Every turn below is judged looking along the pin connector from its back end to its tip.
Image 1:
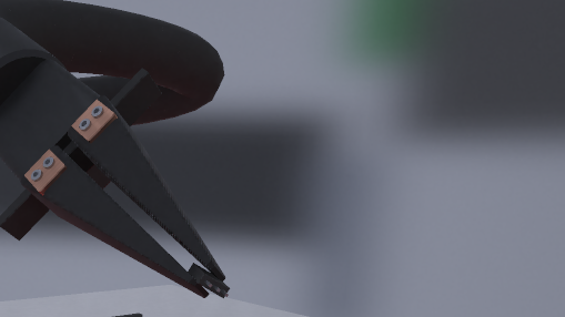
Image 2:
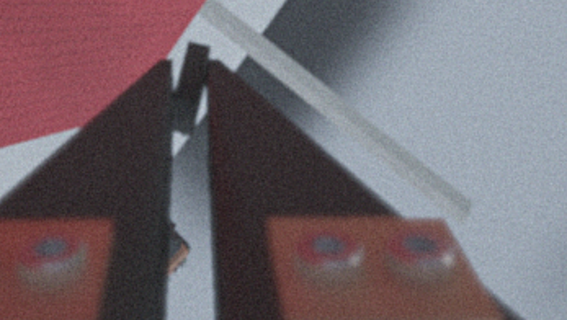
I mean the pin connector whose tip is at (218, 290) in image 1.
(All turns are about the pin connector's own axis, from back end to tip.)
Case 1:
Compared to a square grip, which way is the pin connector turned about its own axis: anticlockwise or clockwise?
clockwise
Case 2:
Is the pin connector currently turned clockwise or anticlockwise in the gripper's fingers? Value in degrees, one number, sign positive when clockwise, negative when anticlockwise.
14
